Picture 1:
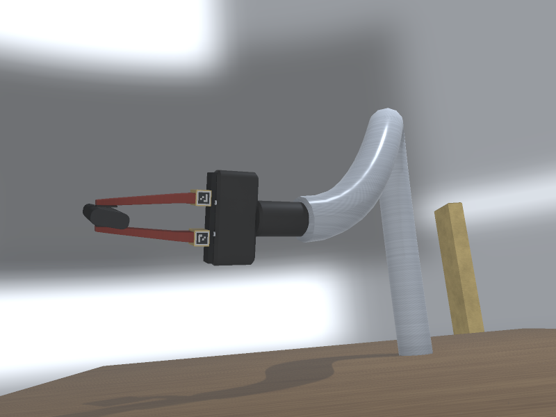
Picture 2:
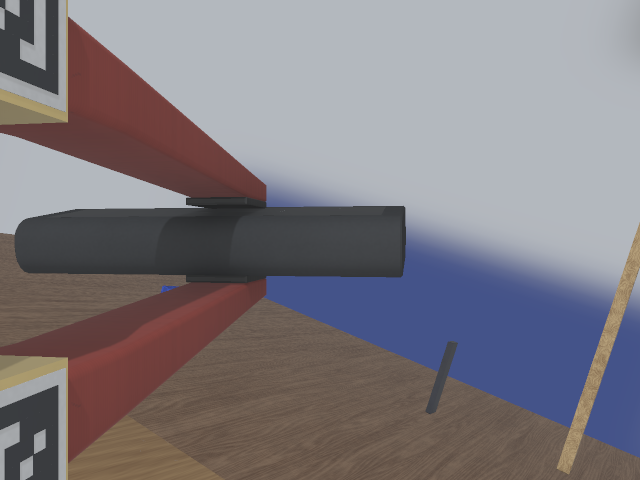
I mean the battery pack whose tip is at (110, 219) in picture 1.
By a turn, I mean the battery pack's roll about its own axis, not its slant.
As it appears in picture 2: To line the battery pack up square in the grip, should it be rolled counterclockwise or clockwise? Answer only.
Clockwise
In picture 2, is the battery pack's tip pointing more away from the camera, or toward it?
Away
